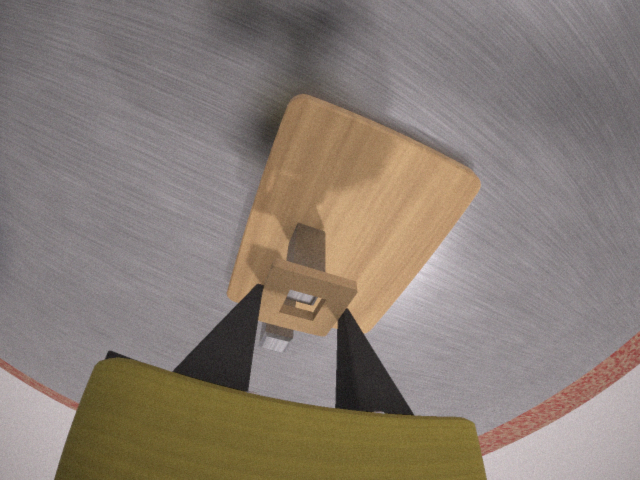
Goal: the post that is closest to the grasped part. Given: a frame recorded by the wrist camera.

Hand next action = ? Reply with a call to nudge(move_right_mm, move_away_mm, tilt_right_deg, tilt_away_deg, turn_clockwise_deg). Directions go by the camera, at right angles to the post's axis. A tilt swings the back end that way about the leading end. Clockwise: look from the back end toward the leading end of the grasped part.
nudge(0.0, -0.1, 0, 0, 0)
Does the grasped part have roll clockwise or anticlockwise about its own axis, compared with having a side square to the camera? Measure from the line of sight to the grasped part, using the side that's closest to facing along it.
Clockwise
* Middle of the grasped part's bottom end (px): x=302, y=297
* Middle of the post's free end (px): x=302, y=293
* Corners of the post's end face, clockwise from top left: x=294, y=281, x=320, y=288, x=310, y=305, x=285, y=298
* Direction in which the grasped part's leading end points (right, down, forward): [0.00, -0.61, 0.79]
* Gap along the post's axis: 2 mm
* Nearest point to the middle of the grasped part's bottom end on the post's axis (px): x=302, y=296
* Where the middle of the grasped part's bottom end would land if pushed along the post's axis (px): x=302, y=294
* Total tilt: 0°
